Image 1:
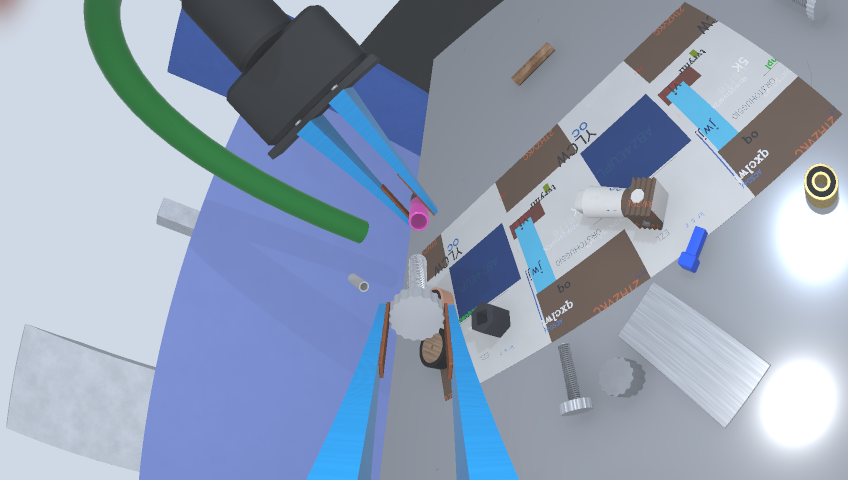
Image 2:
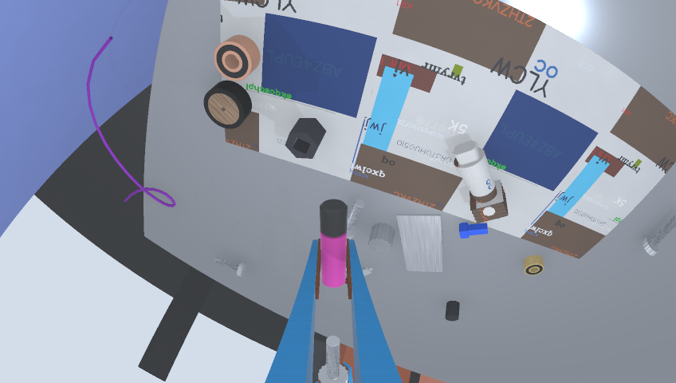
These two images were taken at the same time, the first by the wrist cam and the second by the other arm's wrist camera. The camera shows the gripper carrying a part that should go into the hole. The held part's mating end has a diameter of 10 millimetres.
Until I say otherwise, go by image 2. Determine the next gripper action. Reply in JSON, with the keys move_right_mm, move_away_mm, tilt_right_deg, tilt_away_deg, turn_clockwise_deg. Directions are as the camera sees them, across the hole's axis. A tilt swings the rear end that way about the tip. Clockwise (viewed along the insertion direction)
{"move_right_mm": 0.4, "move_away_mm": -0.3, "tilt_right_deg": 0, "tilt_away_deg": 0, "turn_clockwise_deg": 0}

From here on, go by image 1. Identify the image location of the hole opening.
[418, 221]

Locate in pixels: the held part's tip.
[417, 261]

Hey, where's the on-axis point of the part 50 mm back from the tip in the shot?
[416, 314]

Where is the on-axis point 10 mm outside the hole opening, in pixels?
[418, 227]

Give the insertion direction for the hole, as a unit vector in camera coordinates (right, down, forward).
[0.01, -0.43, 0.90]

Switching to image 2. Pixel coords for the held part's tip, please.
[333, 340]

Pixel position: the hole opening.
[333, 280]

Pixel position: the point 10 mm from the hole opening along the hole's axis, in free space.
[333, 292]

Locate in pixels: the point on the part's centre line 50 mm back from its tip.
[333, 377]

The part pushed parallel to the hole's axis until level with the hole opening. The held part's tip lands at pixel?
[332, 279]

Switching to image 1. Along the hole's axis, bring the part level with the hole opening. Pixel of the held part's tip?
[418, 222]
